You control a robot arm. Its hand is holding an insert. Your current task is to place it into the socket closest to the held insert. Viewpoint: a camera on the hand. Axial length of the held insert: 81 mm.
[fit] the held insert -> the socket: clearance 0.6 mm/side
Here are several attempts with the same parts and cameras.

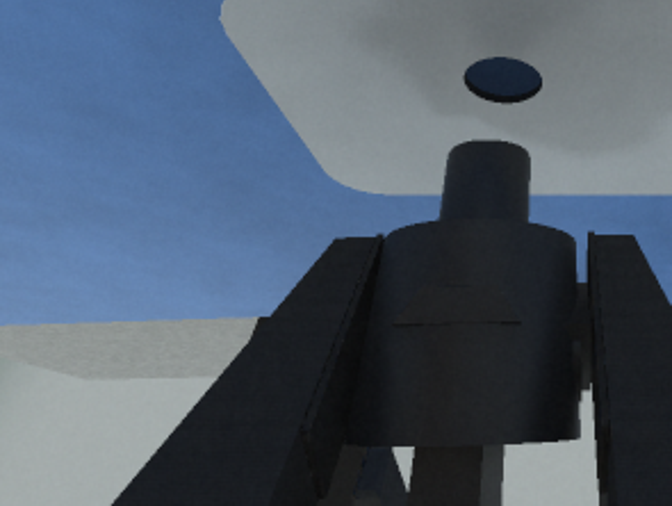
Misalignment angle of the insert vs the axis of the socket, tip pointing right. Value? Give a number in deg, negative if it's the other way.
-2
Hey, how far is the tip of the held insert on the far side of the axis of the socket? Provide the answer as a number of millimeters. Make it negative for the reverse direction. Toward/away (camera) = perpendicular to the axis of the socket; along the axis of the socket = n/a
1.5

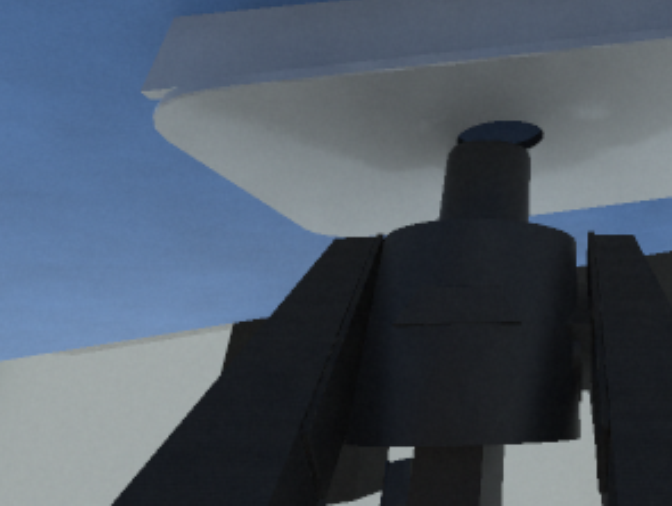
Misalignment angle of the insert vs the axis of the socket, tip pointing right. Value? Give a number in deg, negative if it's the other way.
6
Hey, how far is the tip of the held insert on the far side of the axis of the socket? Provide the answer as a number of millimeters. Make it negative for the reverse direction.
1.9

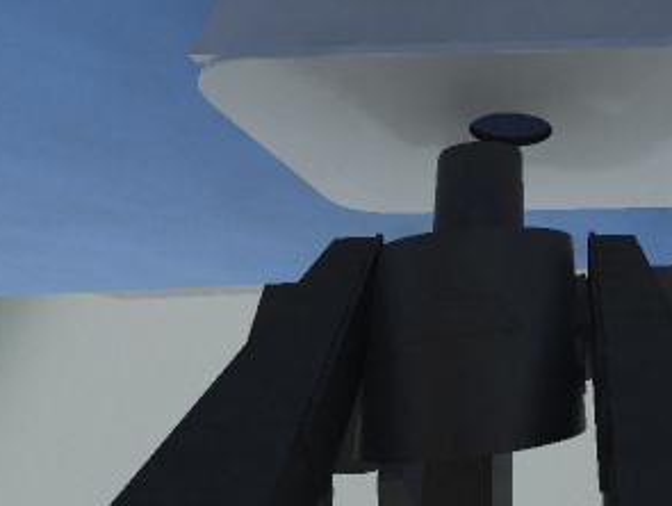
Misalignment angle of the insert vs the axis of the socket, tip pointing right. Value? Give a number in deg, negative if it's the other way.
-4
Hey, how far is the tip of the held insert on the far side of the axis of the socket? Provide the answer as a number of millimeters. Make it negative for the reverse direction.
-2.4

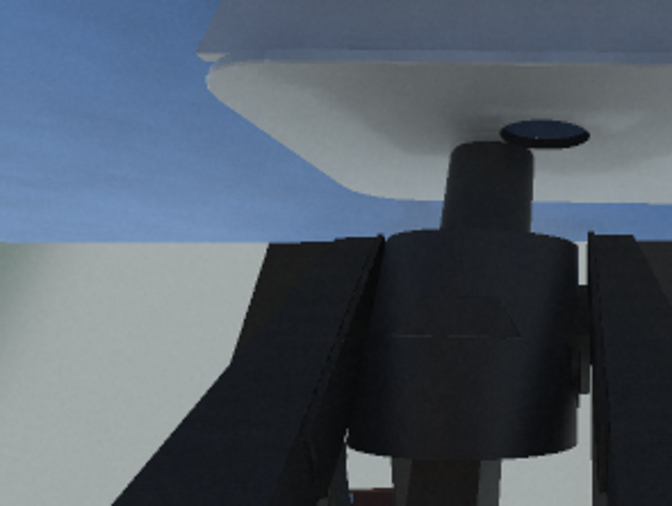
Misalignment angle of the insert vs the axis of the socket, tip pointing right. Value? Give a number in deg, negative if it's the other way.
0
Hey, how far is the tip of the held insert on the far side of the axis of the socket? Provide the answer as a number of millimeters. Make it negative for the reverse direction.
6.1

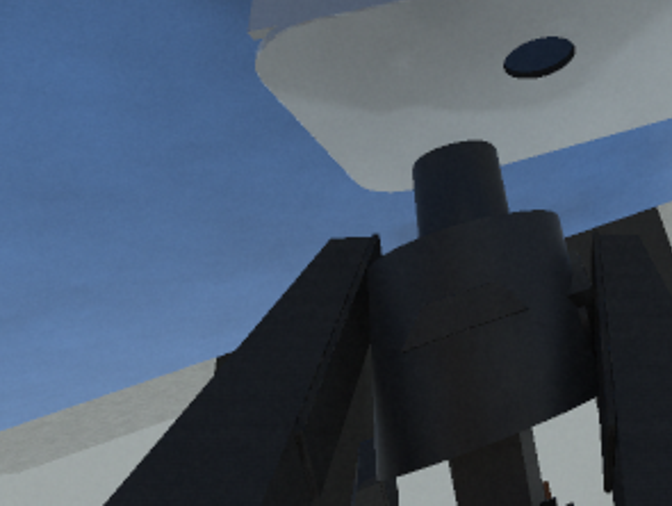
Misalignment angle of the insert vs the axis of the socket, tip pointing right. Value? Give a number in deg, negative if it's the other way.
-1
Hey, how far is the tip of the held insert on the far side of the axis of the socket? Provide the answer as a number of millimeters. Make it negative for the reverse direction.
-4.9

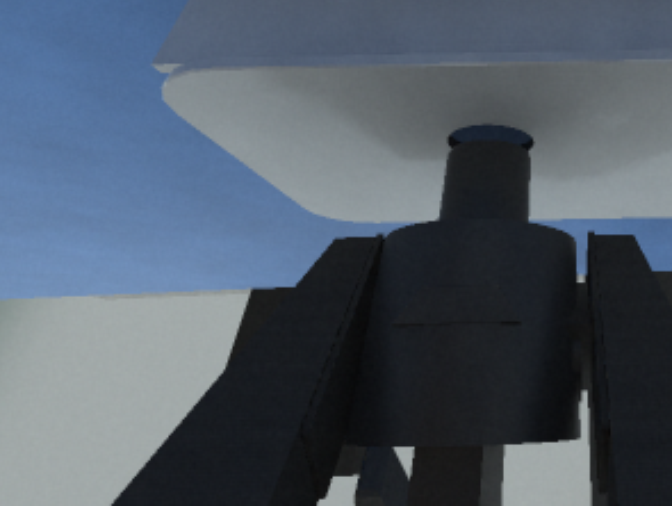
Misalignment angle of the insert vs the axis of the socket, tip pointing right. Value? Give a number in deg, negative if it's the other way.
0
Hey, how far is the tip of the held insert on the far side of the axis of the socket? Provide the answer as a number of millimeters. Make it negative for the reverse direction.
0.0

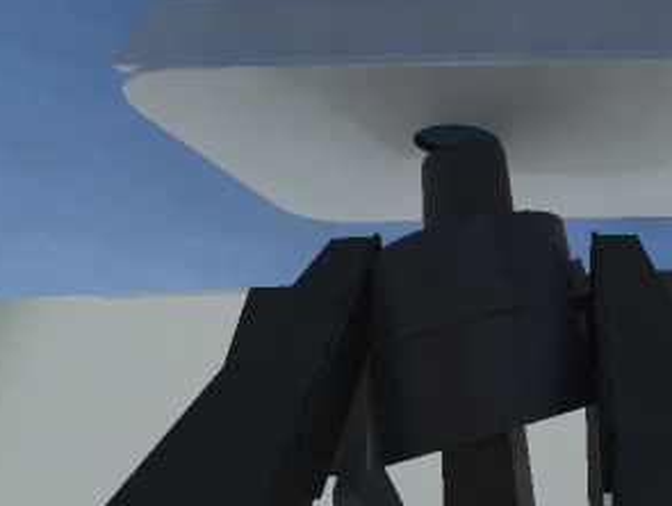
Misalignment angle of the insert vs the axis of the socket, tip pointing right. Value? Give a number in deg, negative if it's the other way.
-12
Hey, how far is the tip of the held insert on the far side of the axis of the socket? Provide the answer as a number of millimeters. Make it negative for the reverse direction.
-1.4
